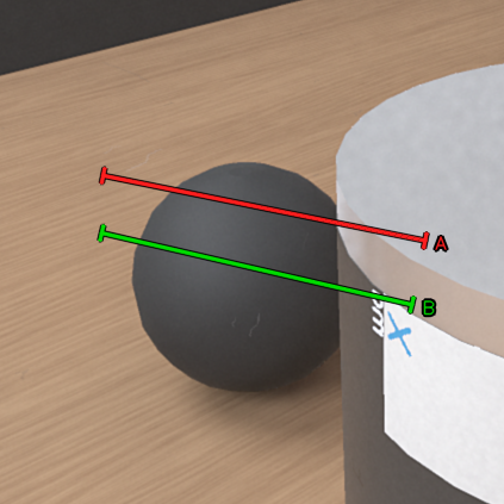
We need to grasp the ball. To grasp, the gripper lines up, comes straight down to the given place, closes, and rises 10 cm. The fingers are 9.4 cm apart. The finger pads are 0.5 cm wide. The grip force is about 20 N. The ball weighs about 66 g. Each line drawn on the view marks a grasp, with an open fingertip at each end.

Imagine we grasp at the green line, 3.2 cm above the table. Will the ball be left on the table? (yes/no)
no
